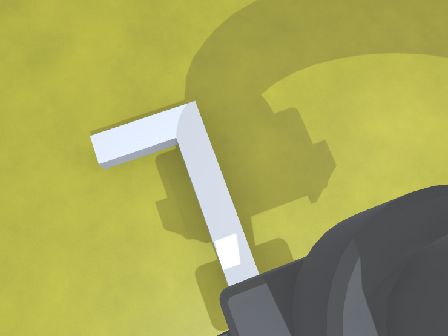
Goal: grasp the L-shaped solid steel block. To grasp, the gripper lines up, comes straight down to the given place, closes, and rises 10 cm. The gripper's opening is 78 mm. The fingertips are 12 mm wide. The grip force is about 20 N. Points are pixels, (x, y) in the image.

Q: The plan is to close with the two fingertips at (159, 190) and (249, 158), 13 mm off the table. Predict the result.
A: It's held firmly, and lifts cleanly.
